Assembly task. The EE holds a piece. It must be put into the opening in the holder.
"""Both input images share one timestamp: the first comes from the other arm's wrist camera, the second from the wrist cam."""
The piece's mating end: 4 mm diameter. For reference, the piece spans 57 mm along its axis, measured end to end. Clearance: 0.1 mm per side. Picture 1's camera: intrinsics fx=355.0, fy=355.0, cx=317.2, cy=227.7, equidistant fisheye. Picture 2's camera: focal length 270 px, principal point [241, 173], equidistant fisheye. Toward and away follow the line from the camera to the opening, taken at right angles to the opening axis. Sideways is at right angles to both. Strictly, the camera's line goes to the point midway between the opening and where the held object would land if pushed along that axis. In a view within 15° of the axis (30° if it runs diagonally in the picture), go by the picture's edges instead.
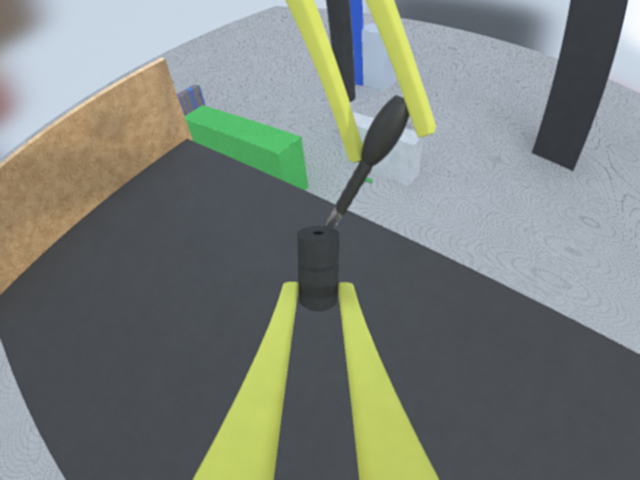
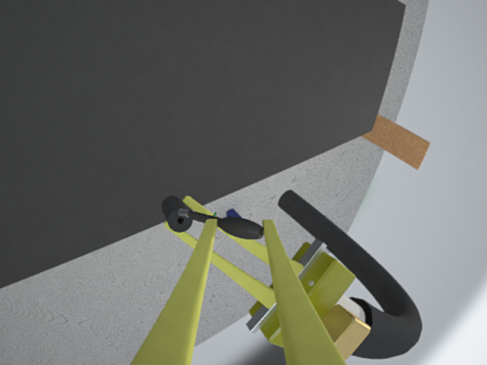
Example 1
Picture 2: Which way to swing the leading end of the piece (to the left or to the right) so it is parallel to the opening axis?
right
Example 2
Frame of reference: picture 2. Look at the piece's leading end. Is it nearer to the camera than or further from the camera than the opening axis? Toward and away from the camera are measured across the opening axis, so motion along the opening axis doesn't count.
nearer
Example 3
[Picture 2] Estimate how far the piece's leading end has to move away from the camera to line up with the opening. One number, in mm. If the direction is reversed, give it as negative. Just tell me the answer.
5.8
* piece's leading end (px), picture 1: [330, 225]
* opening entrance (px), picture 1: [318, 232]
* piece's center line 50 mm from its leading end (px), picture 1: [392, 118]
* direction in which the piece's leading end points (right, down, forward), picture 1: [-0.37, 0.67, 0.65]
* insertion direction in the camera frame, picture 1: [0.00, 0.94, 0.35]
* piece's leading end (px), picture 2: [180, 211]
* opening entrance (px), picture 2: [180, 220]
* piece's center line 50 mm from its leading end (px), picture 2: [249, 230]
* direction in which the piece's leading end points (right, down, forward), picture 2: [-0.83, -0.10, 0.55]
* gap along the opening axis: 1.1 mm
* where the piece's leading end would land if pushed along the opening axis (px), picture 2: [179, 211]
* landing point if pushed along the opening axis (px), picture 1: [330, 228]
